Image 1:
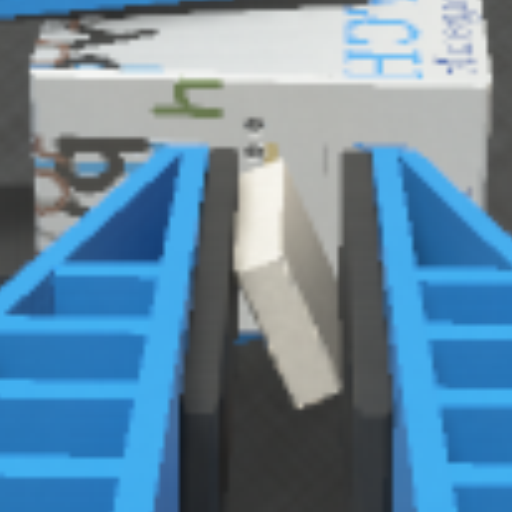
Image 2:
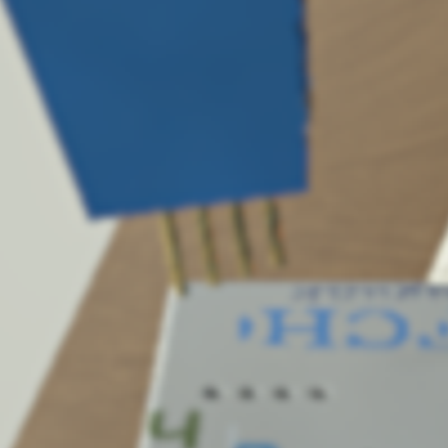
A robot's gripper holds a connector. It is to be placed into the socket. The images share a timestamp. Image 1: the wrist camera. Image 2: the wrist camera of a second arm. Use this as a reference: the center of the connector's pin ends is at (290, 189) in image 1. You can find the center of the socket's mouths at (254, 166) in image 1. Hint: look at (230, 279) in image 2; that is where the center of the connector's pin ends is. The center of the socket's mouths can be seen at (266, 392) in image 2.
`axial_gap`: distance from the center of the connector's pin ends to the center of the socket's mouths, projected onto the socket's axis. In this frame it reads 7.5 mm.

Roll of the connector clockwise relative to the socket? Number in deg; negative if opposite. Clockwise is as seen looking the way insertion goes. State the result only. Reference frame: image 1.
-23
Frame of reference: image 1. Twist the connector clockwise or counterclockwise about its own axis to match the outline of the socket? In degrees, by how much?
23° clockwise
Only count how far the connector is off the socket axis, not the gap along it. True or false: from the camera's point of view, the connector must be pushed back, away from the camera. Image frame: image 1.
True
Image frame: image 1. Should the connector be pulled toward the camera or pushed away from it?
pushed
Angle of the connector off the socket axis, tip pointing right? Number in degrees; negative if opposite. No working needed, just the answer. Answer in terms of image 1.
-1
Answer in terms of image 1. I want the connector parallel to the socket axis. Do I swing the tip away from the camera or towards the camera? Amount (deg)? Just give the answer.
8° towards
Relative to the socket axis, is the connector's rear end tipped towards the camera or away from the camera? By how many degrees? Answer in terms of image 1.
8° towards
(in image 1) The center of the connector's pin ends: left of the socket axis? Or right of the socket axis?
right
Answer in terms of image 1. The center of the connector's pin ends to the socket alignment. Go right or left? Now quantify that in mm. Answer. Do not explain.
3 mm left
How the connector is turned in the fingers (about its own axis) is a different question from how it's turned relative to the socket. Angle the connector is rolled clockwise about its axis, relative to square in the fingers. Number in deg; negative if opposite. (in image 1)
-23
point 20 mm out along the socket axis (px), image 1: (241, 313)
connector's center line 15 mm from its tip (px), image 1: (289, 278)
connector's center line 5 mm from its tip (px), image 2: (219, 215)
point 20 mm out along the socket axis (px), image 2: (264, 132)
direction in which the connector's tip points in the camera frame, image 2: [0.15, 0.94, 0.31]
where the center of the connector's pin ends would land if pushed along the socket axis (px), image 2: (232, 371)
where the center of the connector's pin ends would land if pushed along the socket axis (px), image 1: (293, 139)
